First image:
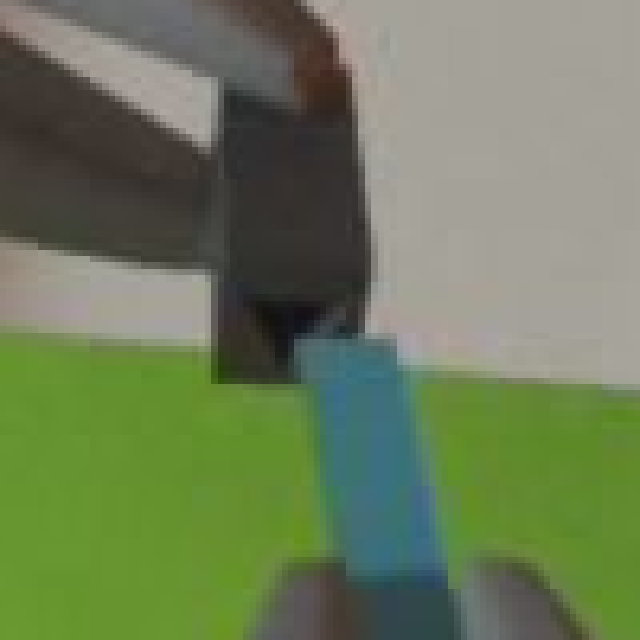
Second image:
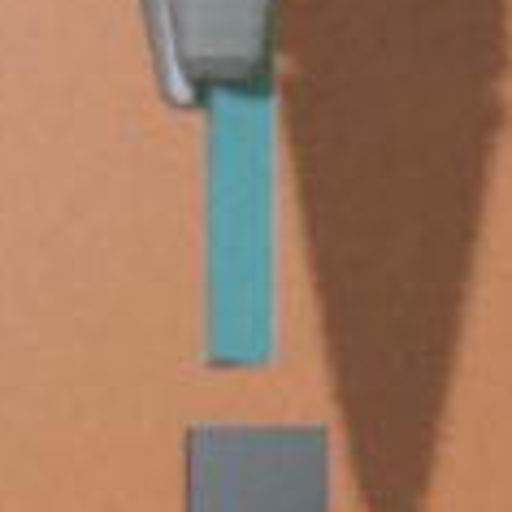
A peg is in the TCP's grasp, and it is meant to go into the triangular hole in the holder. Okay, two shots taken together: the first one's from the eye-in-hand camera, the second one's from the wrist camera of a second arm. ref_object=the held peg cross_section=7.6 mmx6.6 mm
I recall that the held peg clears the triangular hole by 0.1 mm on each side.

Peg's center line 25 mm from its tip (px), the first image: (386, 587)
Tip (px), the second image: (230, 365)
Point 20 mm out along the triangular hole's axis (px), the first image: (303, 493)
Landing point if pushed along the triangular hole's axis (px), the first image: (338, 309)
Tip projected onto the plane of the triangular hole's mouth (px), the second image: (230, 428)
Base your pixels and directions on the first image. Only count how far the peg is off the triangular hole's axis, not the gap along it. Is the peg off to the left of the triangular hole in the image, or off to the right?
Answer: It's off to the right.
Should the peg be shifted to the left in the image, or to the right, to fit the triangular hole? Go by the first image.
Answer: It should be shifted to the left.
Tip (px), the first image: (342, 358)
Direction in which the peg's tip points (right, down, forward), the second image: [0.00, 1.00, -0.02]
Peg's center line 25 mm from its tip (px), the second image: (231, 115)
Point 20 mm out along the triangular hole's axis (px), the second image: (254, 220)
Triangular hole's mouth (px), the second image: (253, 427)
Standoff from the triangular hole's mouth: 6 mm
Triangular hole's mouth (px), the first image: (292, 325)
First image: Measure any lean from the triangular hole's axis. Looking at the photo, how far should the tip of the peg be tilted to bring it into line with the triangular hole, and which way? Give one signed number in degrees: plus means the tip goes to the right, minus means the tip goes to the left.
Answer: 3°
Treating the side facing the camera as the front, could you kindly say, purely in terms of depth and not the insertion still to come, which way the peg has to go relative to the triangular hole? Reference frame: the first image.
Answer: Toward the back
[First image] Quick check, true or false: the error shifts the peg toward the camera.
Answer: True
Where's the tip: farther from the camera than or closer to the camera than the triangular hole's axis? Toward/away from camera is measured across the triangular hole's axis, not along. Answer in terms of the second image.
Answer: Farther
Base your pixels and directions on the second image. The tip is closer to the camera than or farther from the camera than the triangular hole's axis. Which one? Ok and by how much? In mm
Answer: Farther, 3 mm
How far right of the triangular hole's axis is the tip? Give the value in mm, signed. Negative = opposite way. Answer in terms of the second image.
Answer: -2
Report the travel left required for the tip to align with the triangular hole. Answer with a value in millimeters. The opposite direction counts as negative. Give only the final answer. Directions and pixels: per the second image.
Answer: -2
